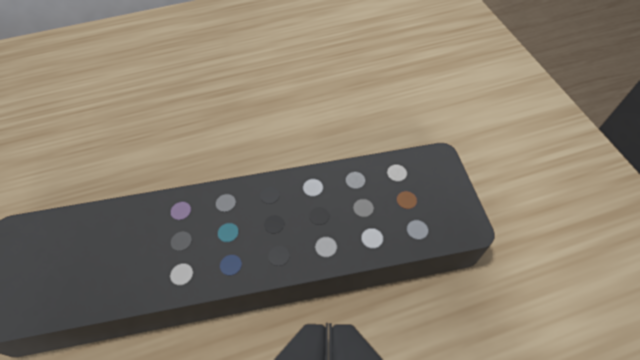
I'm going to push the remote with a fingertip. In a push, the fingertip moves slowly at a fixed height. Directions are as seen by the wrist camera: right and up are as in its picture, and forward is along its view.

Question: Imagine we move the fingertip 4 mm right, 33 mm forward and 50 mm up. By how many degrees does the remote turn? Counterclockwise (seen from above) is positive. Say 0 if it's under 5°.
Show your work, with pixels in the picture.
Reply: The push goes from [328, 342] to [336, 178].
In the picture, it goes mostly up.
The center of mass is at [244, 241]. Projected to the push's height, it's at [242, 236].
The push's line passes right of the center of mass.
Pushing up, right of the center of mass, turns it counterclockwise.
Answer: 28
